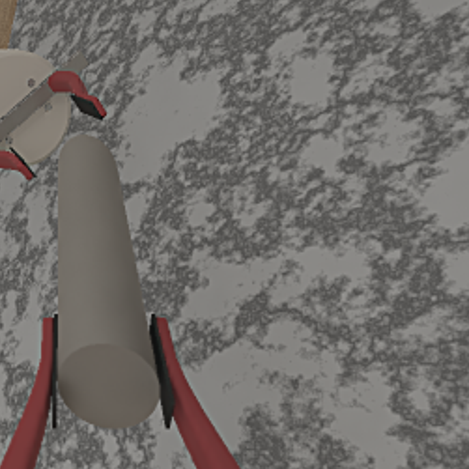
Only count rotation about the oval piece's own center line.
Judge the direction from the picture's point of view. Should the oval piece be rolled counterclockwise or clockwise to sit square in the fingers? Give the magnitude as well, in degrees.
Clockwise, 20 deg
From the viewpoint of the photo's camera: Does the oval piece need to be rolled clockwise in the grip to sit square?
Yes
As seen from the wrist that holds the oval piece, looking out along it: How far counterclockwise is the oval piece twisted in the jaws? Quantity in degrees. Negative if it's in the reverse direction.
20
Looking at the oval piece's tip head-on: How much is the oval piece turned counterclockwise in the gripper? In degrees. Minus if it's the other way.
-20
